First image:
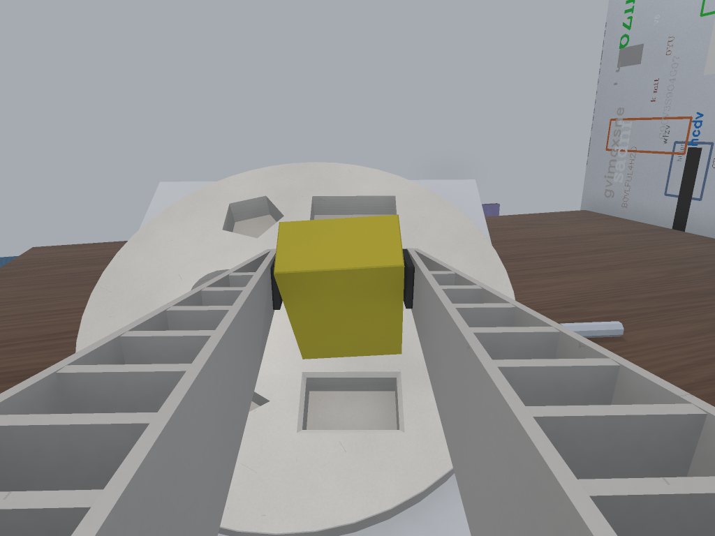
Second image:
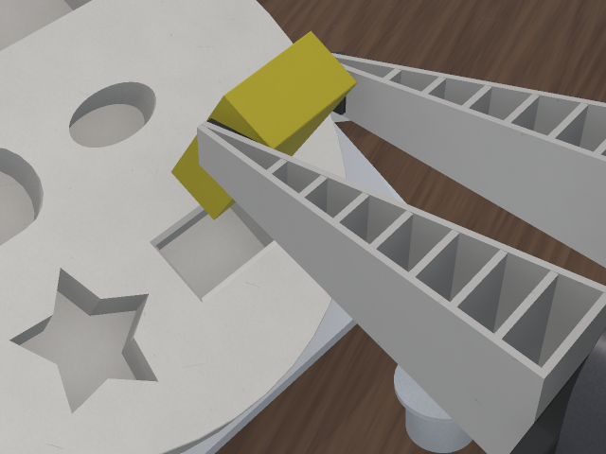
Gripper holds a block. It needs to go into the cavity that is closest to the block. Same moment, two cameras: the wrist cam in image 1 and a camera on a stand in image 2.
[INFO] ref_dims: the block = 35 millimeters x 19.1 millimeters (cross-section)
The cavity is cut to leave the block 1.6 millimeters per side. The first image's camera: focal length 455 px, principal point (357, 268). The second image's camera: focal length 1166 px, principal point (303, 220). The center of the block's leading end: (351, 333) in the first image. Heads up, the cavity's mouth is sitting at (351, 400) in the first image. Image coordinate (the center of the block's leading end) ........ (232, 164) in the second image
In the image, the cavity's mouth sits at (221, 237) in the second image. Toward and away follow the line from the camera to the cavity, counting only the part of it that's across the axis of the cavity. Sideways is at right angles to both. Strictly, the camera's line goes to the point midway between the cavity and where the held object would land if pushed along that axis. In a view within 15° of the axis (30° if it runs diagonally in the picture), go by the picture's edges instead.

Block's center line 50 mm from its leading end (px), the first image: (338, 244)
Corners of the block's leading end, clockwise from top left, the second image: (170, 172), (250, 111), (291, 157), (213, 220)
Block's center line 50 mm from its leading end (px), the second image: (292, 89)
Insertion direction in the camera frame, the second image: [-0.38, 0.41, 0.83]
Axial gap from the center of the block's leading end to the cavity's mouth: 32 mm
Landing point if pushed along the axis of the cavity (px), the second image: (199, 209)
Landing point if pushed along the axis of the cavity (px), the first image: (353, 374)
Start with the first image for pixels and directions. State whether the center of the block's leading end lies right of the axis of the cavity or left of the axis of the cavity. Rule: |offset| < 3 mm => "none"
none
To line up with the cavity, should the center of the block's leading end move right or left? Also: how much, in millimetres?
Left, 1 mm
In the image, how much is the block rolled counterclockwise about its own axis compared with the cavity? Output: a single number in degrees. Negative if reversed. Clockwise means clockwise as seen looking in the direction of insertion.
2
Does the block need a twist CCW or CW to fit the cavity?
It needs a 2° twist CW.
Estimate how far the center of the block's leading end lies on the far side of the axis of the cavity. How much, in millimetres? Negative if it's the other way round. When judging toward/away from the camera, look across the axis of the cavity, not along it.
12
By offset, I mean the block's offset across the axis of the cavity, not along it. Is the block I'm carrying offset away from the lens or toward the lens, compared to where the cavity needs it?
It's offset away from the lens.
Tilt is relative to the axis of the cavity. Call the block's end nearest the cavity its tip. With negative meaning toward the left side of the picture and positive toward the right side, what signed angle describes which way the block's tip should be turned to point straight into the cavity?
-3°
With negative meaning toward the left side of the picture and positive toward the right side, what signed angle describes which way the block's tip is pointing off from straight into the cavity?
+3°
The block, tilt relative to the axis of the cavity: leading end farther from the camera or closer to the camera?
Farther
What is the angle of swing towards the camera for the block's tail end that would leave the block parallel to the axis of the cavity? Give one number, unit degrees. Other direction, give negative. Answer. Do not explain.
-2
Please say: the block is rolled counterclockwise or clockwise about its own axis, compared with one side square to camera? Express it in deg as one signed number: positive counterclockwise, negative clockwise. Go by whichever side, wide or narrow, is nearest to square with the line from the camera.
-6
